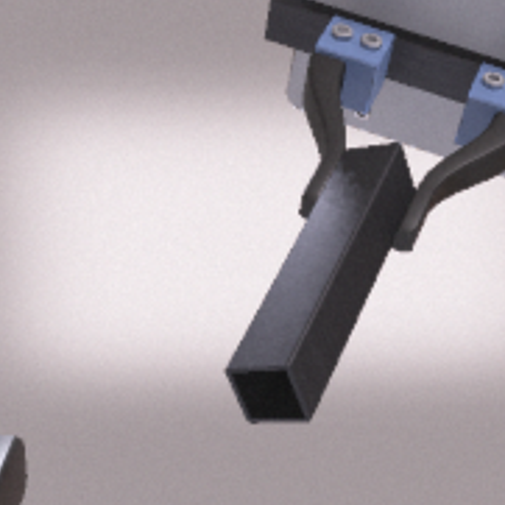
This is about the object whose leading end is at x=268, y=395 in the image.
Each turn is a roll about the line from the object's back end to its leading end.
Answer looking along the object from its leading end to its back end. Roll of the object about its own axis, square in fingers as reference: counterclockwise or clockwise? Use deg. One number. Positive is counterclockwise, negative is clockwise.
28.6
